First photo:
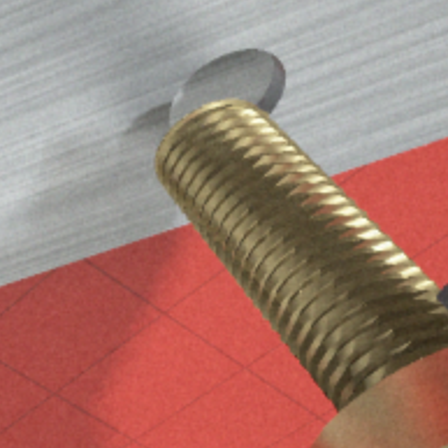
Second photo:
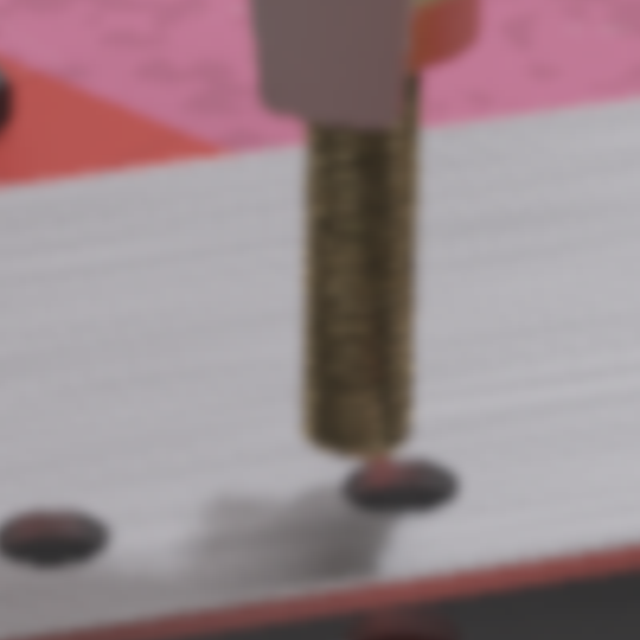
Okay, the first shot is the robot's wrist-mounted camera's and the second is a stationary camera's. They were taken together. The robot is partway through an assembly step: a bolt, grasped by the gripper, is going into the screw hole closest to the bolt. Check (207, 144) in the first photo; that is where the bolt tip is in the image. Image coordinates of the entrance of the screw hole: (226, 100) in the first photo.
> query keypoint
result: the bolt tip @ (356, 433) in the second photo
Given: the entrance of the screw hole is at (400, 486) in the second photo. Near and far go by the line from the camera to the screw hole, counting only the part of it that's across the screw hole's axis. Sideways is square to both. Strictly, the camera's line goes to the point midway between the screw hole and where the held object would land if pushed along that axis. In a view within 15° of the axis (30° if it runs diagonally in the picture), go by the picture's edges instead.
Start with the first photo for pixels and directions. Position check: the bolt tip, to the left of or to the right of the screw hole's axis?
left

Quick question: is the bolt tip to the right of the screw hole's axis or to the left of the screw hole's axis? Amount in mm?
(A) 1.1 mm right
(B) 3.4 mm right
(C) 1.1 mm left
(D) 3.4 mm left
D

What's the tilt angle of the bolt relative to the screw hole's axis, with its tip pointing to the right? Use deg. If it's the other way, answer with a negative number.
-1

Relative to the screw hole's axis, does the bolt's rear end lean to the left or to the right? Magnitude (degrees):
1° right

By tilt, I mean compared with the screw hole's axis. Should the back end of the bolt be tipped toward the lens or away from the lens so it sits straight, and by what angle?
Toward the lens, 2°
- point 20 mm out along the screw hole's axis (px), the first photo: (327, 213)
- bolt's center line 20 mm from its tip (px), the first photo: (317, 270)
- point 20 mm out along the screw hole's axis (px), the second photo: (397, 276)
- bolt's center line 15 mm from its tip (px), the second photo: (359, 276)
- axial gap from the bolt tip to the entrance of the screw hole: 5.7 mm
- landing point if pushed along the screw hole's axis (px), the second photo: (357, 492)
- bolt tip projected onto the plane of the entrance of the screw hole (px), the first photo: (183, 115)

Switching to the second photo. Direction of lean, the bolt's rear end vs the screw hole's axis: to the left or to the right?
right

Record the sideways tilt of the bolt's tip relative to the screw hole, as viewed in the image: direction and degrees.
Left, 2°

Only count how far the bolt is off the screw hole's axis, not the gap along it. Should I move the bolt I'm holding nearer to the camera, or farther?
I should move it farther.

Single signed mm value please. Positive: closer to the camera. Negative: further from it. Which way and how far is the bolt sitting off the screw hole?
1.0
